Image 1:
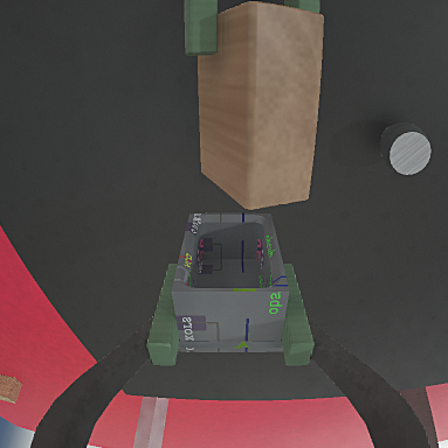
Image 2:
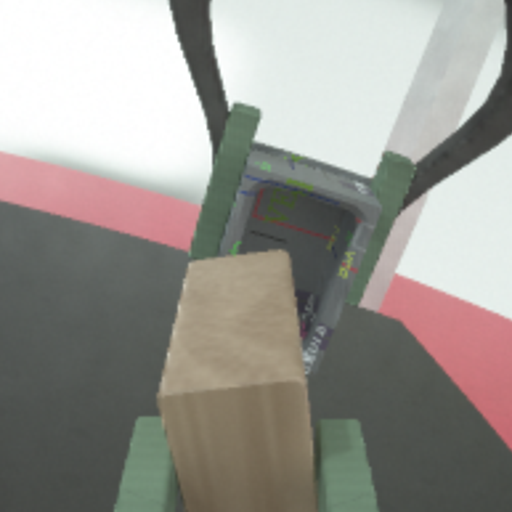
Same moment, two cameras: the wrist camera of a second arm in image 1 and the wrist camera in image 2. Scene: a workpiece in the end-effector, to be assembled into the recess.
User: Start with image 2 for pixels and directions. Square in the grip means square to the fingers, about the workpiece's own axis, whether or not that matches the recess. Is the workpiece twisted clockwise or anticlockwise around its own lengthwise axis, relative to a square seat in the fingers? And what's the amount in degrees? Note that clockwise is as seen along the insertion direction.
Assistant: Anticlockwise, 8°

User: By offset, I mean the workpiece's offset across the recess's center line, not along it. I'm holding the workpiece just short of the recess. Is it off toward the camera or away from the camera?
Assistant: It's off away from the camera.

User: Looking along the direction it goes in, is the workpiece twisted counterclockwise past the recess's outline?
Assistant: Yes.

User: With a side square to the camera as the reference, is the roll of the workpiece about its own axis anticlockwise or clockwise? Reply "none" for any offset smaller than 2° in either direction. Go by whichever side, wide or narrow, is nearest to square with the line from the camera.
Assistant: Anticlockwise

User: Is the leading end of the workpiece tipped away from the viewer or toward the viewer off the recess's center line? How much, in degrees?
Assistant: 0°

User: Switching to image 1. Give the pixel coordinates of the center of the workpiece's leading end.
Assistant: (250, 183)

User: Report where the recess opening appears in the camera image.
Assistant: (230, 244)

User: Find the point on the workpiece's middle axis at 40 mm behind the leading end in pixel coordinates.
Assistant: (253, 47)

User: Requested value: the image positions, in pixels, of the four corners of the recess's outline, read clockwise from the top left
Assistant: (198, 217), (262, 217), (274, 283), (185, 283)

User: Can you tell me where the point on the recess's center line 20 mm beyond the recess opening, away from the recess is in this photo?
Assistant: (230, 182)

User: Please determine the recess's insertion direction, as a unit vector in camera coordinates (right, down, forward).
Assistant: [0.00, 0.78, 0.63]

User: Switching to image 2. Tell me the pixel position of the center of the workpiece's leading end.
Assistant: (249, 332)

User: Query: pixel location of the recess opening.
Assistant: (284, 277)

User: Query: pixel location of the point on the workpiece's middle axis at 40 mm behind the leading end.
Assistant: (247, 449)

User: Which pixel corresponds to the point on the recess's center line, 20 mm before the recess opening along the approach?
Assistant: (288, 315)

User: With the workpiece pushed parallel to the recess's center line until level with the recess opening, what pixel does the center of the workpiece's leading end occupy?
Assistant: (249, 298)

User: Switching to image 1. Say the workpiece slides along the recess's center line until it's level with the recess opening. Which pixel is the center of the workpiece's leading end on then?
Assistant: (248, 232)

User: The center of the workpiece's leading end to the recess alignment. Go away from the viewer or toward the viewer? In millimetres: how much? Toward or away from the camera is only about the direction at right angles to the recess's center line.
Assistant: Toward, 7.3 mm

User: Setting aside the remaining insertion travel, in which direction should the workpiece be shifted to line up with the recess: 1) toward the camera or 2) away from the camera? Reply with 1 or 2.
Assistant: 1

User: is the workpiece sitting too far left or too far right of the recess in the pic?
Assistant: too far right

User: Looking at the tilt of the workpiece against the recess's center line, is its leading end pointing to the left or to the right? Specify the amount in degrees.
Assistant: 0°
